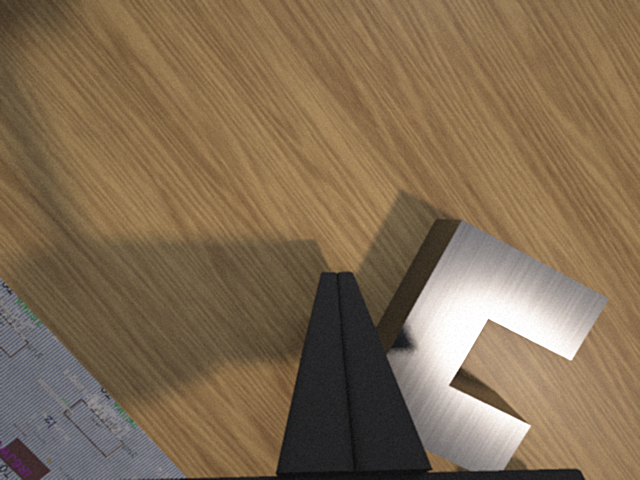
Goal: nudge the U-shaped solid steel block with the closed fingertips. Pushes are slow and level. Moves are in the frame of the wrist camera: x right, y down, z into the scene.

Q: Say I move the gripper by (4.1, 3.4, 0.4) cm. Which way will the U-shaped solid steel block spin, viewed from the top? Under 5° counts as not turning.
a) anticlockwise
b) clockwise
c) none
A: a

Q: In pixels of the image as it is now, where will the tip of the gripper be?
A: (425, 355)

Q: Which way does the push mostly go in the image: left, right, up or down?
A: right
